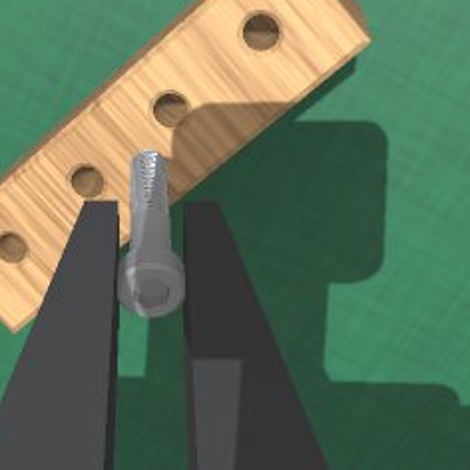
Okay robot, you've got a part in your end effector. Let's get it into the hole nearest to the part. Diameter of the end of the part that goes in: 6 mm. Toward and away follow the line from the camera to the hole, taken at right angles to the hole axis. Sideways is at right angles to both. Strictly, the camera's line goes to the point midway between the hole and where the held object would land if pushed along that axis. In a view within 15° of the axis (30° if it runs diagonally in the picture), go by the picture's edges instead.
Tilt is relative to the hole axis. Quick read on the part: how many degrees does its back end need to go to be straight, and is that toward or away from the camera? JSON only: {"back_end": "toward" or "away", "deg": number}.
{"back_end": "toward", "deg": 8}
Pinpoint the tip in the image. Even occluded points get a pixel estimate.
(148, 164)
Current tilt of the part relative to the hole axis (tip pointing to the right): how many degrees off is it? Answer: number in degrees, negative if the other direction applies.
-14
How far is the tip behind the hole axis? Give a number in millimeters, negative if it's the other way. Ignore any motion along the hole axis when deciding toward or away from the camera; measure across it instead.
3.2
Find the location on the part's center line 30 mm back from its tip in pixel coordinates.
(151, 279)
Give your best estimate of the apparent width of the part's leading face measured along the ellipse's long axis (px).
36 px
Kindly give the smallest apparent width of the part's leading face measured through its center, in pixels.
31 px
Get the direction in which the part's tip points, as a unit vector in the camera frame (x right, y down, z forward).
[-0.03, -0.59, 0.80]
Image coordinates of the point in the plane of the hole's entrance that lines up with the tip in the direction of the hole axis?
(166, 129)
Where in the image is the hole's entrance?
(170, 111)
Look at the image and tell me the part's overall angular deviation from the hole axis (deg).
16°
